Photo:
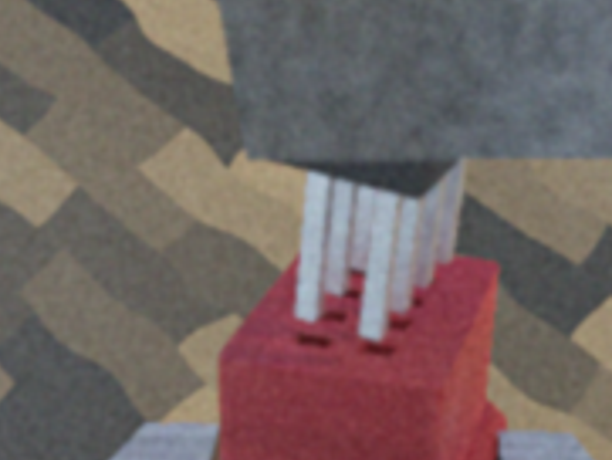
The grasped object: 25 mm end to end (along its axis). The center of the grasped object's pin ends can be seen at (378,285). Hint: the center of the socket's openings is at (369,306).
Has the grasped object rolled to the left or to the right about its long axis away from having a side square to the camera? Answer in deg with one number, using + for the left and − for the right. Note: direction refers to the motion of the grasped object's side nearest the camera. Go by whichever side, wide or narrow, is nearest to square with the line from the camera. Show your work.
Across its leading end, its midline runs from (338,274) to (417,296)
Square to the camera, that would run from (335,279) to (420,291)
So it's rolled about 18° to the left
Answer: 18

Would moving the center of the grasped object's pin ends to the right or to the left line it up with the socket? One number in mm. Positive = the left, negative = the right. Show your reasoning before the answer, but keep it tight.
Leading end at (378,285), socket at (369,306)
Gap along the axis ≈ 2.0 mm
Pushed straight in, it lands at (376,321)
Its miss has a component of 7.8 px to the right
Scale that way ≈ 18.22 px/mm
Offset = 7.8 / 18.22 = 0.4 mm
Answer: 0.4

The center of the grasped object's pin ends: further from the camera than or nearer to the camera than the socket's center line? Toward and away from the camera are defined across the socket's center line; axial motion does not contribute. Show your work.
Leading end at (378,285), socket at (369,306)
Gap along the axis ≈ 2.0 mm
Pushed straight in, it lands at (376,321)
Its miss has a component of 15.2 px nearer to the camera
Scale that way ≈ 7.09 px/mm
Offset = 15.2 / 7.09 = 2.1 mm
Answer: Nearer

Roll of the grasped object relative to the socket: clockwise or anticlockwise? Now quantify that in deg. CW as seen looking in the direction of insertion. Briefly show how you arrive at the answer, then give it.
Across its leading end, its midline runs from (338,274) to (417,296)
Matched to the socket, that would run from (337,276) to (419,294)
So it's rolled about 8° clockwise
Answer: Clockwise, 8°

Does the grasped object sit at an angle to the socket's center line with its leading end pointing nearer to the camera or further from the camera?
Further

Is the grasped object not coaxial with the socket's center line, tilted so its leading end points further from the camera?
Yes

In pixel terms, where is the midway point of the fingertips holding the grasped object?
(426,91)

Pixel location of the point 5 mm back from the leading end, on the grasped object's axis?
(389,195)

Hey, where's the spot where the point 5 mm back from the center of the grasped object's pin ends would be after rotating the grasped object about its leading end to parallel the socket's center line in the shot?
(382,192)
